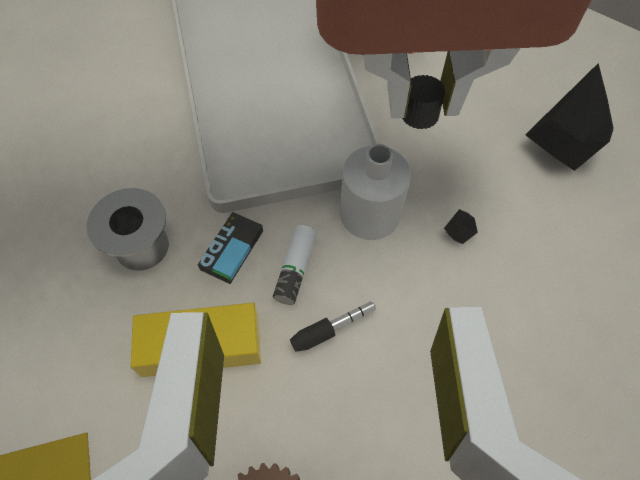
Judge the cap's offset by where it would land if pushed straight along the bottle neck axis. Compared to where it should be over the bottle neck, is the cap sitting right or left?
right

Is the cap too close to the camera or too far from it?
Too far

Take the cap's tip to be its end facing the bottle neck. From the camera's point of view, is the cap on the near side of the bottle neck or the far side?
The far side.

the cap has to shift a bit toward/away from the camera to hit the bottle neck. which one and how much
toward, 23.7 mm

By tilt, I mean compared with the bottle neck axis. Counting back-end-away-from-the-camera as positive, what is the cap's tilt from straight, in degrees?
3 degrees

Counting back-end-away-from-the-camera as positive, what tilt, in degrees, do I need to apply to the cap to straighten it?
-3 degrees
